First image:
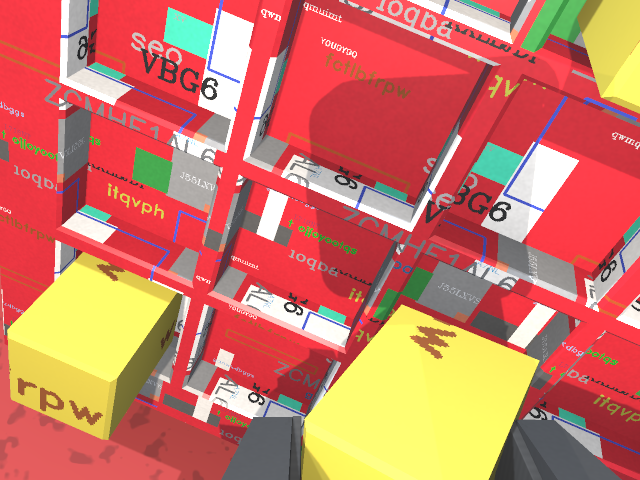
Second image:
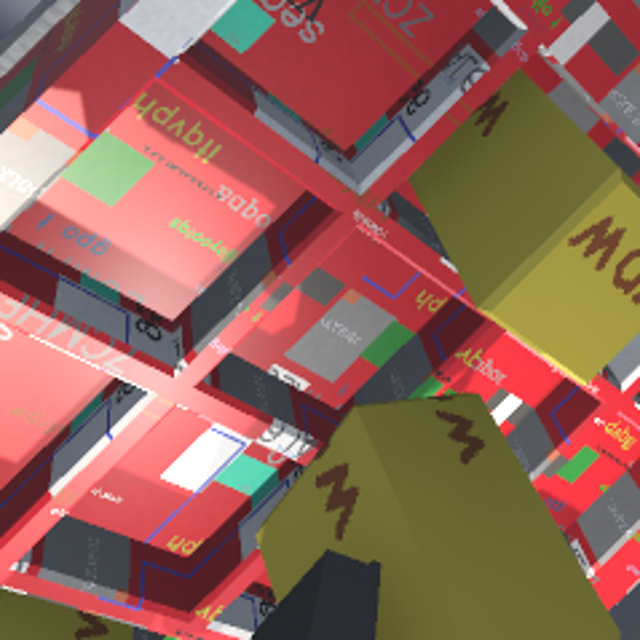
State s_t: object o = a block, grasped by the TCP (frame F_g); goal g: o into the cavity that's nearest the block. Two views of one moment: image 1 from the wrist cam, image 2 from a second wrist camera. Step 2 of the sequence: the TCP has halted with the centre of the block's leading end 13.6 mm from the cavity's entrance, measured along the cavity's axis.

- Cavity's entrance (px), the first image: (463, 343)
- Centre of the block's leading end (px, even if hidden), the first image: (455, 380)
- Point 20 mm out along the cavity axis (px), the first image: (455, 427)
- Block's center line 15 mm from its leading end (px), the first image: (421, 437)
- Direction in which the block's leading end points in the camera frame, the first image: [0.52, -0.41, 0.75]
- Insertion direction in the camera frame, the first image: [0.26, -0.57, 0.78]
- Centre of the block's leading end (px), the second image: (370, 453)
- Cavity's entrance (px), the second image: (354, 352)
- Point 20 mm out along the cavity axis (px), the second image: (391, 471)
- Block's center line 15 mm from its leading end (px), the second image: (423, 571)
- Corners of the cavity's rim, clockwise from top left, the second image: (201, 385), (359, 230), (489, 323), (350, 460)
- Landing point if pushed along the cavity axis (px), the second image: (348, 375)
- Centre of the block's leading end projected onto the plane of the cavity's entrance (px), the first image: (460, 326)
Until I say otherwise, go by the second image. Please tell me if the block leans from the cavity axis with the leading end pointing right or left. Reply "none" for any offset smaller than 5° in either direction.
Left
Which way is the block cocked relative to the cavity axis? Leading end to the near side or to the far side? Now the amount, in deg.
15.8° to the near side
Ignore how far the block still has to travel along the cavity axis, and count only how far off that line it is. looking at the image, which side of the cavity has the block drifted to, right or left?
left
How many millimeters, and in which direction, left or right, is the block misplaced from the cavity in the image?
1.8 mm, left
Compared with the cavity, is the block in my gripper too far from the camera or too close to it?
It's too far from the camera.
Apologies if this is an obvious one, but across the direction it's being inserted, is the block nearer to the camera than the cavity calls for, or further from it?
further
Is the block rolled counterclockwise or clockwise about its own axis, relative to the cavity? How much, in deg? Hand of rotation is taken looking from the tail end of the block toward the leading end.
15.7° counterclockwise
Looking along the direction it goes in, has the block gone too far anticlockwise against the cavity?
Yes
